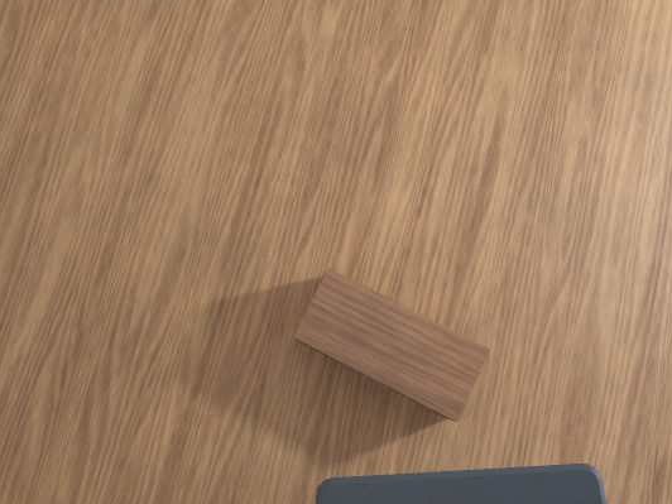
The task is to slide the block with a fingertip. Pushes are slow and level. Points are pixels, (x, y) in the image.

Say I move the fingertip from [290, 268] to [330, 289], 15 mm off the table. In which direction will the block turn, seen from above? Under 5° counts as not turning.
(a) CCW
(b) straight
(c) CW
b
